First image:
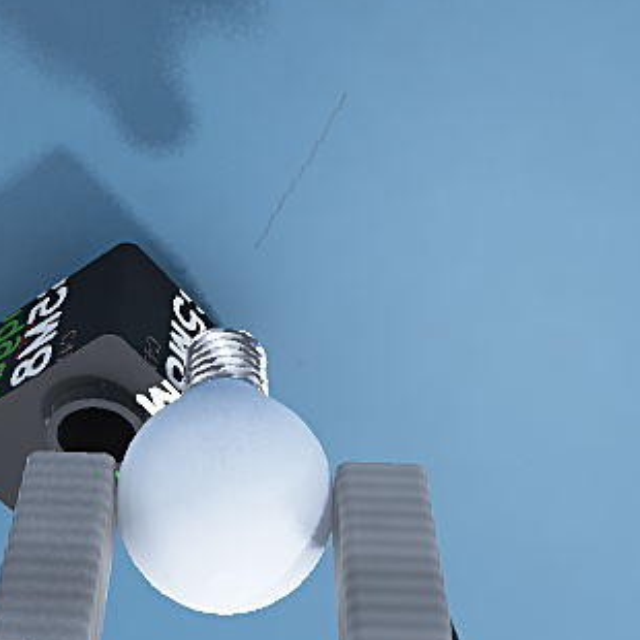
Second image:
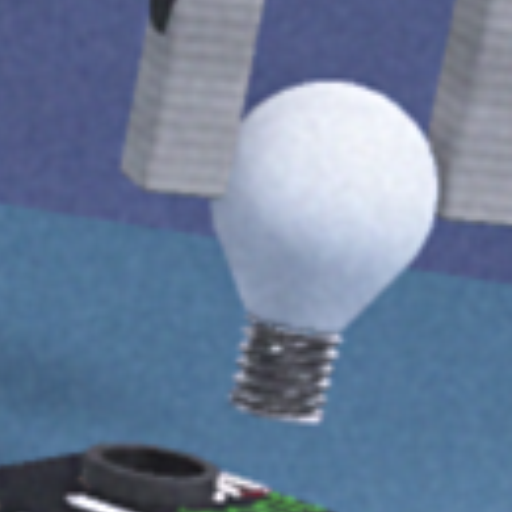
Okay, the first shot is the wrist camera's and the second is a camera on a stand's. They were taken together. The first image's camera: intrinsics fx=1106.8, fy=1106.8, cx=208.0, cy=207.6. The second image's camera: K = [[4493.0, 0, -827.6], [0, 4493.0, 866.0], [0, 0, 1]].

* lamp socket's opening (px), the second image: [153, 462]
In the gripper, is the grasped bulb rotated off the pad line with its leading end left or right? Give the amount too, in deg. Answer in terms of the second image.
2.0° left
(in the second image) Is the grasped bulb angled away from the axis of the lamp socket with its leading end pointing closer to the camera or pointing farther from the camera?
closer
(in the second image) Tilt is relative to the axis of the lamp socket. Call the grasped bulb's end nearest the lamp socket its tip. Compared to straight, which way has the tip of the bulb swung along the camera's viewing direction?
Toward the camera
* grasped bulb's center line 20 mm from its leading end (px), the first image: [225, 454]
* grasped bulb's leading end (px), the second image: [273, 413]
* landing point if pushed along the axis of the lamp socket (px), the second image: [269, 432]
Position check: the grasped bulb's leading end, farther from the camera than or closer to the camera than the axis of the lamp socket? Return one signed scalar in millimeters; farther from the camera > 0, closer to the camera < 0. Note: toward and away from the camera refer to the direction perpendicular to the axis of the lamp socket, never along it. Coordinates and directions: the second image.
24
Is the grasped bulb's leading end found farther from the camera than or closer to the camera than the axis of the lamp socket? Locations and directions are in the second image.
farther
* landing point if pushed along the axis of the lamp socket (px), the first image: [225, 346]
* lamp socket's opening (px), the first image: [96, 437]
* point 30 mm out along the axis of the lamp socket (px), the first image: [67, 598]
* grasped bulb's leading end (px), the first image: [224, 357]
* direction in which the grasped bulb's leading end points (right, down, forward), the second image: [-0.14, 0.94, 0.33]
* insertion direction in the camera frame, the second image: [-0.11, 0.93, 0.36]
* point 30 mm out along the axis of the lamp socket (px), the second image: [201, 216]
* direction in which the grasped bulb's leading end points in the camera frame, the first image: [0.01, -0.51, 0.86]
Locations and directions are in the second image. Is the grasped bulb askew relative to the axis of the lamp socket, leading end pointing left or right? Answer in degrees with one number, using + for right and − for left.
-1.3
